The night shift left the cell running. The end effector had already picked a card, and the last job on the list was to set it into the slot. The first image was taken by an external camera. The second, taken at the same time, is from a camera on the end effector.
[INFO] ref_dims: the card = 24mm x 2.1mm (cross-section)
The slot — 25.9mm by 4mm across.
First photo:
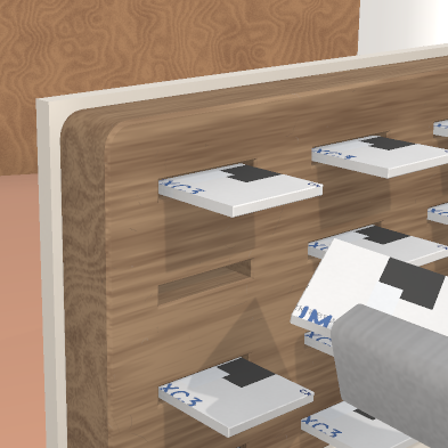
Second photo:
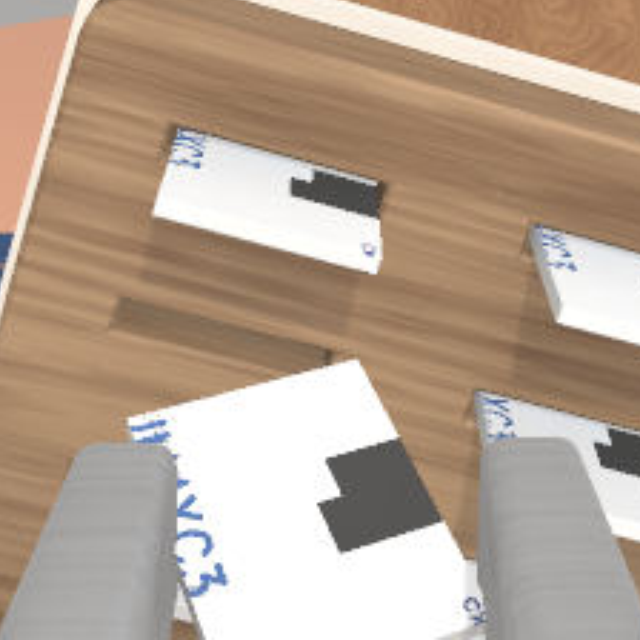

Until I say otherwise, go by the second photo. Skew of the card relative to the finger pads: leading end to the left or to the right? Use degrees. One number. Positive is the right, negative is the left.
-21.5
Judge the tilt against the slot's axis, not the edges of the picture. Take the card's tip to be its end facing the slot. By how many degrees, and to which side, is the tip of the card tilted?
24.1° to the left
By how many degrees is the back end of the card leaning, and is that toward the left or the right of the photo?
24.1°, toward the right.
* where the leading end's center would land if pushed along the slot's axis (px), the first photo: (215,243)
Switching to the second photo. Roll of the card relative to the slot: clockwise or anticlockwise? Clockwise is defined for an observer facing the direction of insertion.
anticlockwise
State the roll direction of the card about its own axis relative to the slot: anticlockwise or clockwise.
anticlockwise
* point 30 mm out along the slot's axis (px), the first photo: (319,328)
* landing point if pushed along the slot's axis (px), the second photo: (258,285)
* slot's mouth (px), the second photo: (223,342)
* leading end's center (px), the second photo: (245,393)
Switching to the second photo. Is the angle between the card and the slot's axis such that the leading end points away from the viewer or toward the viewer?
toward
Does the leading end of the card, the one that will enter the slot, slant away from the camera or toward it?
toward
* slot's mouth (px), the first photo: (208,282)
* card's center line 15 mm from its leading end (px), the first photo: (392,307)
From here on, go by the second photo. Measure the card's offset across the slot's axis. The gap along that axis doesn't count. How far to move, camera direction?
7.7 mm away from the camera.
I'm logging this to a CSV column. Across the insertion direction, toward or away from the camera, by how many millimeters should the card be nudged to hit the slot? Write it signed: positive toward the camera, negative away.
-7.7
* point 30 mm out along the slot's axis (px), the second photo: (200,481)
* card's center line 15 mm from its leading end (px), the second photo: (296,510)
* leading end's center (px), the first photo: (312,278)
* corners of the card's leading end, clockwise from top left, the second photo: (126,416), (356,357), (355,372), (126,432)
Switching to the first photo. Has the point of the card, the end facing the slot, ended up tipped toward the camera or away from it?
Toward the camera
